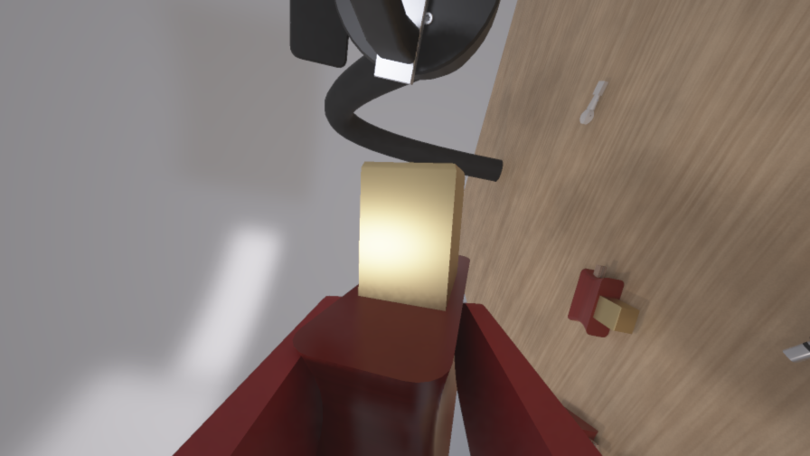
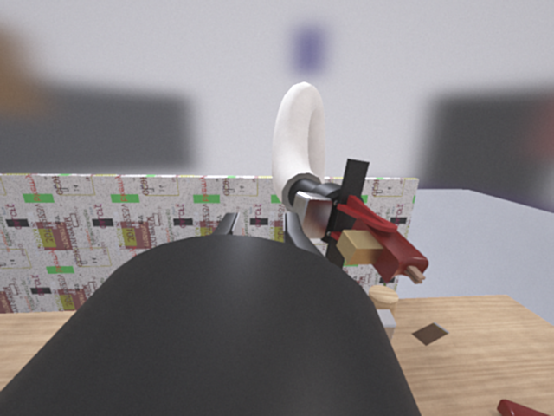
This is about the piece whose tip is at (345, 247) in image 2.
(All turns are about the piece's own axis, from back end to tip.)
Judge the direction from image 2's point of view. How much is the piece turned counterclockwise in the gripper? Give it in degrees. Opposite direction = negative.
-15.3

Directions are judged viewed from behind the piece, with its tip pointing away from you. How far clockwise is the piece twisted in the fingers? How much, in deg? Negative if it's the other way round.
-15.3

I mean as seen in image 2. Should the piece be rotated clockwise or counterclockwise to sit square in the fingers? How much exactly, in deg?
counterclockwise, 15.3 degrees
